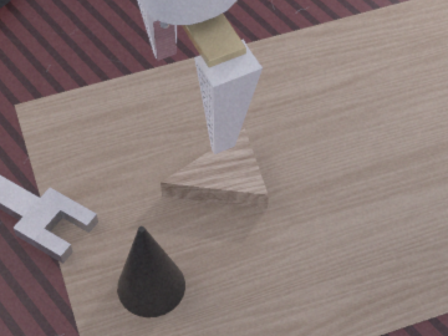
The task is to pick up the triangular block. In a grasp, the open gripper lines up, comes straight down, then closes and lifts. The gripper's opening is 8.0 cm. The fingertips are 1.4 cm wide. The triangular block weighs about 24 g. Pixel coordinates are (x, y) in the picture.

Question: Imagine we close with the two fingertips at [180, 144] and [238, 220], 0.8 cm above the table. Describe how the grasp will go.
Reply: It's held firmly, and lifts cleanly.
